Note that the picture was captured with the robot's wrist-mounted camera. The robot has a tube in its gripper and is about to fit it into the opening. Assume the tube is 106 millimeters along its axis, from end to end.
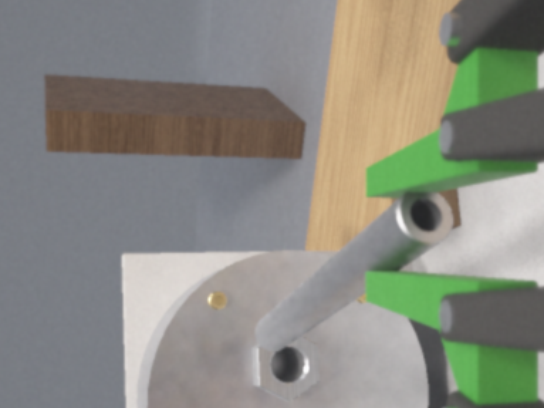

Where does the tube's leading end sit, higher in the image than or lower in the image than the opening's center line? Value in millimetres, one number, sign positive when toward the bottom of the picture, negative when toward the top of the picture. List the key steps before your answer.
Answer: Tip at (272, 333), opening at (288, 364)
Gap along the axis ≈ 22.7 mm
Pushed straight in, it lands at (253, 334)
Its miss has a component of 29.9 px toward the top of the picture
Scale that way ≈ 2.99 px/mm
Offset = 29.9 / 2.99 = 10.0 mm
Final answer: -10.0
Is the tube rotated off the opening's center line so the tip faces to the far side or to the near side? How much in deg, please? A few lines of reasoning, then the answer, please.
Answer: Tip at (272, 333)
50 mm back along its center line: (325, 292)
If it were straight, that would be at (329, 329)
The difference has a component of 3.2 px to the near side
At about 3.79 px/mm, that's 3.2 / 3.79 = 0.8 mm
Its rear end leans asin(0.8 / 50) = 1° that way, so its tip points to the far side
Final answer: 1 degree to the far side
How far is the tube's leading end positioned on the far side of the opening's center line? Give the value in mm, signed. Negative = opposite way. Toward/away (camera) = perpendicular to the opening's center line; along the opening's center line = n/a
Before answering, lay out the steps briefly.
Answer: Tip at (272, 333), opening at (288, 364)
Gap along the axis ≈ 22.7 mm
Pushed straight in, it lands at (253, 334)
Its miss has a component of 35.7 px to the near side
Scale that way ≈ 2.85 px/mm
Offset = 35.7 / 2.85 = 12.5 mm
Final answer: -12.5
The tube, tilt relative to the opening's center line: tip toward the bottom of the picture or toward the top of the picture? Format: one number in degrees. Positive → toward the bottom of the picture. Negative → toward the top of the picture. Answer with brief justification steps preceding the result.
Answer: Tip at (272, 333)
50 mm back along its center line: (325, 292)
If it were straight, that would be at (329, 329)
The difference has a component of 37.0 px toward the top of the picture
At about 4.05 px/mm, that's 37.0 / 4.05 = 9.1 mm
Its rear end leans asin(9.1 / 50) = 10° that way, so its tip points toward the bottom of the picture
Final answer: 10
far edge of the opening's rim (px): (306, 364)
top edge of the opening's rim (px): (289, 346)
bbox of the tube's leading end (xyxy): [255, 315, 290, 351]
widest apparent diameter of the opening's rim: 37 px
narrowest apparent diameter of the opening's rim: 34 px
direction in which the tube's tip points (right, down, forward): [-0.32, 0.30, 0.90]
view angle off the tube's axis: 19 degrees
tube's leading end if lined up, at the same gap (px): (310, 366)
